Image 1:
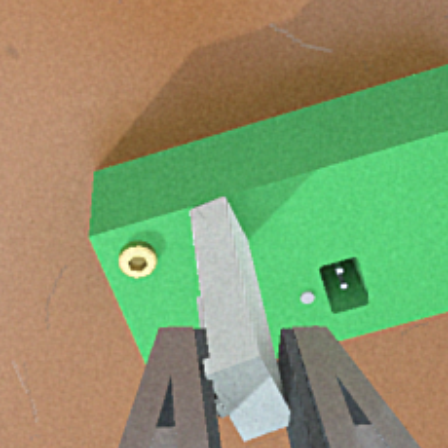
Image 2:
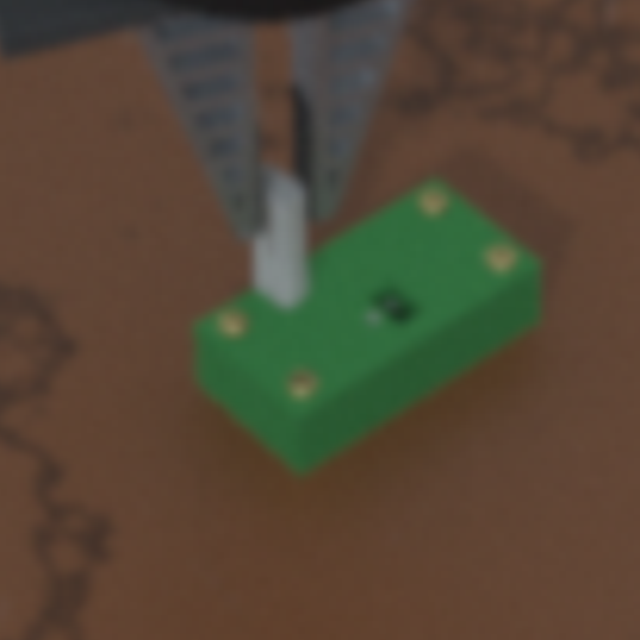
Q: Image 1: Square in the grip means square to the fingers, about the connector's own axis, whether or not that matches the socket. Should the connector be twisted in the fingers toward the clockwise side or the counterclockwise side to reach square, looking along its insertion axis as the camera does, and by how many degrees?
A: the clockwise side, 26 degrees

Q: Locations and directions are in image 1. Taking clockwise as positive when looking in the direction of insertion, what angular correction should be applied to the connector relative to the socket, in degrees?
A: 7°

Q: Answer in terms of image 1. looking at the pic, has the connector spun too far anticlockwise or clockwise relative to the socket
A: anticlockwise

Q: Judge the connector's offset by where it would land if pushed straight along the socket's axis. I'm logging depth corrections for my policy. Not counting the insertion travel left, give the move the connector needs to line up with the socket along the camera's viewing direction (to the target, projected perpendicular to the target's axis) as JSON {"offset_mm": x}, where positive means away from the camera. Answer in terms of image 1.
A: {"offset_mm": 16.5}

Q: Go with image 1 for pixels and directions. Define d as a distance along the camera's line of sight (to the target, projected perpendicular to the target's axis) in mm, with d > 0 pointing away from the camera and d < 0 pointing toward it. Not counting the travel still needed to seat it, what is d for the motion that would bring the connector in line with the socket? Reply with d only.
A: 16.5

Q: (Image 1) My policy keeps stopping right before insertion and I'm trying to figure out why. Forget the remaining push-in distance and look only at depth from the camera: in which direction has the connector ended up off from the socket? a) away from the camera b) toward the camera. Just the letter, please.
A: b

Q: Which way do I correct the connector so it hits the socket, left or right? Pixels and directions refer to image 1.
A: right

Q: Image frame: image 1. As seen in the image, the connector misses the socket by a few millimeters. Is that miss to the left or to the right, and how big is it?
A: To the left, 14.9 mm
